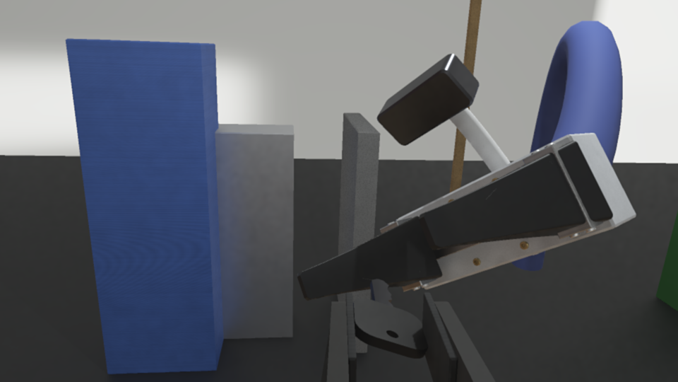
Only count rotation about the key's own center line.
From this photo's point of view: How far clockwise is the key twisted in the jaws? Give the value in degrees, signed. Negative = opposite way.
19
